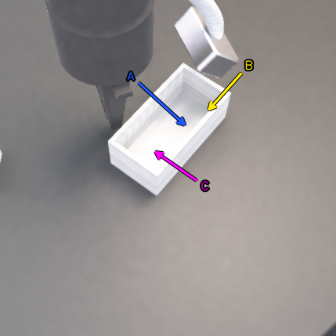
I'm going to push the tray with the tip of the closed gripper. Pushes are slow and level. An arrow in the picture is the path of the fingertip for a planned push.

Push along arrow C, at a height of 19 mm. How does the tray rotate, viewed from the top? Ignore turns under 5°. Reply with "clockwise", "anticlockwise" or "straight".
clockwise
